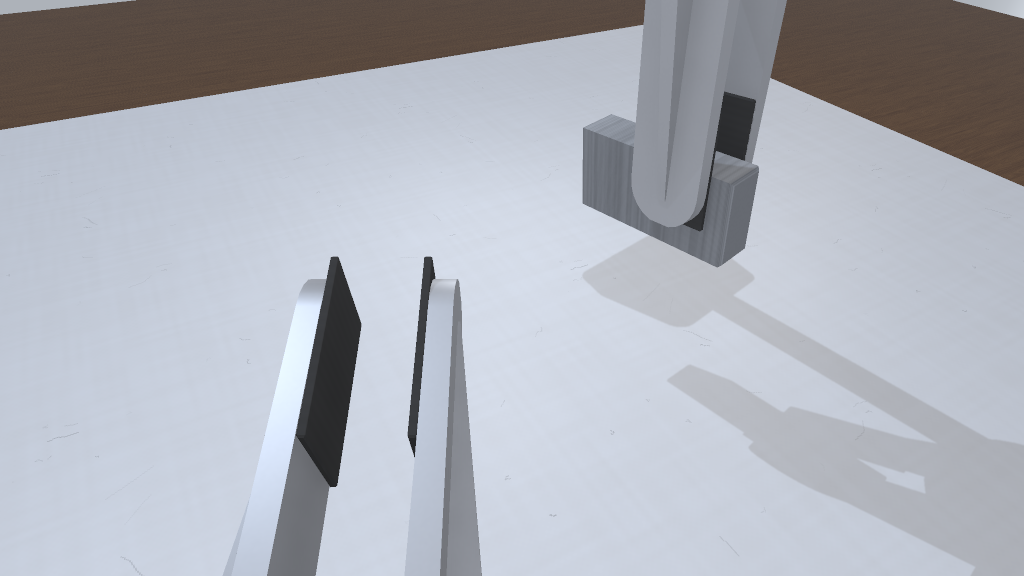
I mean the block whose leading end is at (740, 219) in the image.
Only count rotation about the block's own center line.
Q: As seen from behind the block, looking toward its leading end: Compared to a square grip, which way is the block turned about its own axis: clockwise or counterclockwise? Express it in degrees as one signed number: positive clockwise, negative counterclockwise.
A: 5

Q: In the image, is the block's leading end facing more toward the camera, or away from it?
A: Toward

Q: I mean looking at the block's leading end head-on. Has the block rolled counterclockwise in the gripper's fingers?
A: Yes

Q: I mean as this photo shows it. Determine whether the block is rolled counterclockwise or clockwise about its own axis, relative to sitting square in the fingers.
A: Counterclockwise
